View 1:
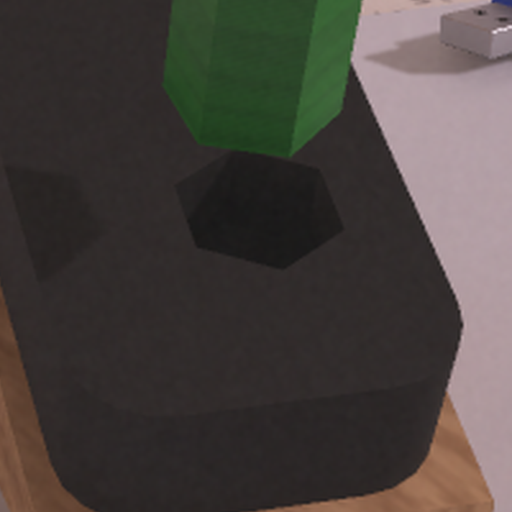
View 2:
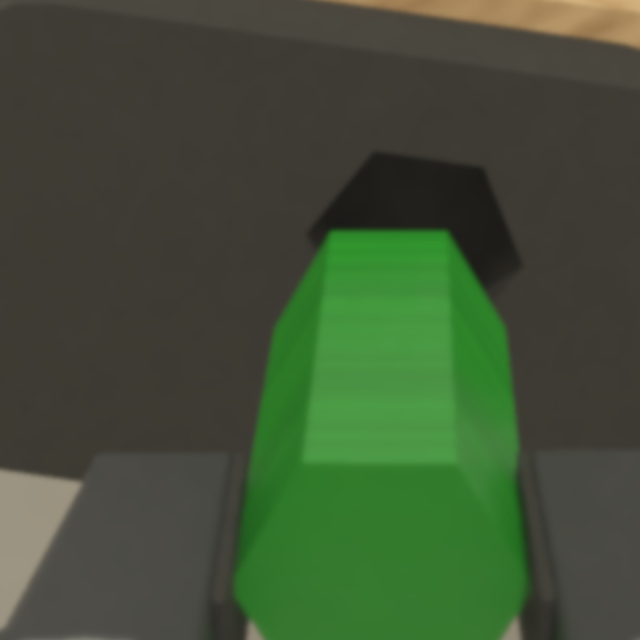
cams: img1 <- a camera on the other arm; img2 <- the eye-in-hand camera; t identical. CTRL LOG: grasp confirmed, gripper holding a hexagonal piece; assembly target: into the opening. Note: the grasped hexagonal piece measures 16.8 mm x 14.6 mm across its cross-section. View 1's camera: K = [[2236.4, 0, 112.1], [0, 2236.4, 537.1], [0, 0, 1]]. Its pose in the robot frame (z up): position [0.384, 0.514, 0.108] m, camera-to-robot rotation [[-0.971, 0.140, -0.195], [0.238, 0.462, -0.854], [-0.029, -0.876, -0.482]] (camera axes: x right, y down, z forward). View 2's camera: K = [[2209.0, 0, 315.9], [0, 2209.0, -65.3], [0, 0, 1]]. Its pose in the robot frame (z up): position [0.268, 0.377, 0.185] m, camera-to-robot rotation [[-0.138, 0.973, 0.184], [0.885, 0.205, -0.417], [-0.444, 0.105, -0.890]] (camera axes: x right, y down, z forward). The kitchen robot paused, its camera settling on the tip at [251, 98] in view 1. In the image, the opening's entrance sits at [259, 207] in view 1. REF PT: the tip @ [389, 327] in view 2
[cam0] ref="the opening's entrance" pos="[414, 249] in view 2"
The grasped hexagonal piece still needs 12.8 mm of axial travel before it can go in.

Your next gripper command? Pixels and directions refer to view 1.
Twist the hexagonal piece 9 deg clockwise, as seen from its tail end. Shift the hexagonal piece 2.4 mm right and 0.7 mm toward the camera. Then guide it straight in.

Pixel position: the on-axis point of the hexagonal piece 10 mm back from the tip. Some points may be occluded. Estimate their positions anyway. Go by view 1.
[264, 13]

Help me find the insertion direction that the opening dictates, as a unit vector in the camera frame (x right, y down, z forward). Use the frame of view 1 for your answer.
[-0.07, 0.61, 0.79]

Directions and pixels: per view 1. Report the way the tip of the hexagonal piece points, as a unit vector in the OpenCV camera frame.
[-0.07, 0.61, 0.79]

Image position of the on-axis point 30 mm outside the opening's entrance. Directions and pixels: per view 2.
[414, 396]

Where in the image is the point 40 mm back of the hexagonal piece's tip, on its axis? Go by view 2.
[381, 583]

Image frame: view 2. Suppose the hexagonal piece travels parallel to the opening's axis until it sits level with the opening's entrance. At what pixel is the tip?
[391, 270]

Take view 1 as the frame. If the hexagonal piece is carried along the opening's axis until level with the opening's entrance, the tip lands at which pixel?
[236, 198]
